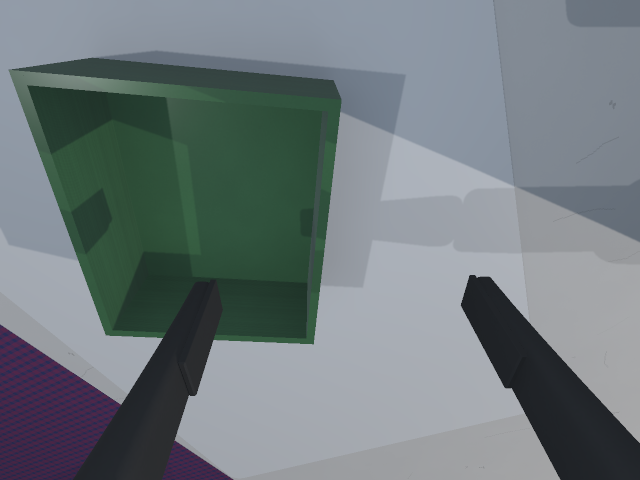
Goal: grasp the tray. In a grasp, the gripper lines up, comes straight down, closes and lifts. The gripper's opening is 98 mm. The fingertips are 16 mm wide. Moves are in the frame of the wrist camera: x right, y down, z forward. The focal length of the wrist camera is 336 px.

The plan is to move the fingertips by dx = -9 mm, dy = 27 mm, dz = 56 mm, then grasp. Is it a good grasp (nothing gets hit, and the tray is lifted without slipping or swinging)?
No.
